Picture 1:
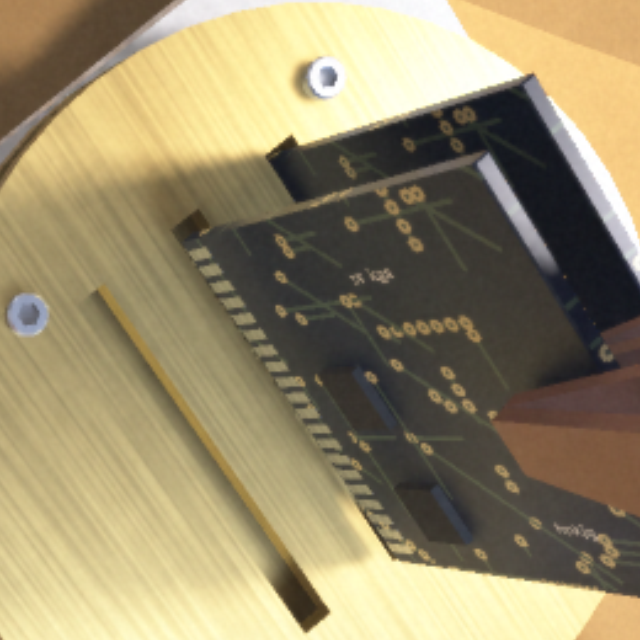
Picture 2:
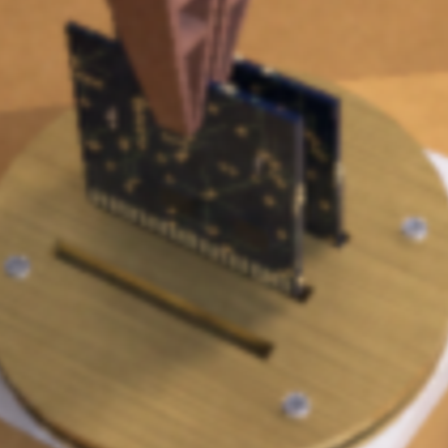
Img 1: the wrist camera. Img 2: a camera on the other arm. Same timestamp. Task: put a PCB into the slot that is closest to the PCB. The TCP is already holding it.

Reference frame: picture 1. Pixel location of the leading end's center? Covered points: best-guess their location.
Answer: (297, 402)

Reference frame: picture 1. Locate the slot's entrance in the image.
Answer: (298, 390)

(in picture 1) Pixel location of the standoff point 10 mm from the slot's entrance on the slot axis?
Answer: (350, 391)

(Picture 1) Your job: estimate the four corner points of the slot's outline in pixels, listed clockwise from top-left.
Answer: (170, 230), (198, 208), (419, 540), (393, 561)

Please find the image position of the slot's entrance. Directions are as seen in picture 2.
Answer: (198, 244)

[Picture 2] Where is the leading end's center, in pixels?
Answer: (192, 244)

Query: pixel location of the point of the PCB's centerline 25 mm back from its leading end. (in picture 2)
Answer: (185, 148)

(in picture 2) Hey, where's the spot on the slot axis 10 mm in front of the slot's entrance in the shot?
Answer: (193, 210)

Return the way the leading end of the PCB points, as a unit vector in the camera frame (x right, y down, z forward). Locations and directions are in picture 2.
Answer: [0.08, 0.63, 0.77]

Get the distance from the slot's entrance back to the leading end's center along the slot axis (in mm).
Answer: 2 mm

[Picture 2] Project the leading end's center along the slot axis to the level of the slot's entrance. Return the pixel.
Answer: (193, 252)

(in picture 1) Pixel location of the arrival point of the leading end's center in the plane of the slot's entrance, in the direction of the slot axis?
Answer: (286, 401)

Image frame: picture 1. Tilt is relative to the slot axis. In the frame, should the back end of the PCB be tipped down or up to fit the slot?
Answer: down

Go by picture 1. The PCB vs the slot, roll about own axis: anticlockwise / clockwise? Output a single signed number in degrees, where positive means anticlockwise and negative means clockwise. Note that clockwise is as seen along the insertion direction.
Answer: 0

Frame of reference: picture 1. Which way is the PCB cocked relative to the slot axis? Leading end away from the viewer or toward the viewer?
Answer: toward

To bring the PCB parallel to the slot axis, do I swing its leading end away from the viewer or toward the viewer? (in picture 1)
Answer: away

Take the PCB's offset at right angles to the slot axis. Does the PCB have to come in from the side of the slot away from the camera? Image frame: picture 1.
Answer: No

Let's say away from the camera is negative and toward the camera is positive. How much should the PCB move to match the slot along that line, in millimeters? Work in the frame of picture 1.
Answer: -1 mm
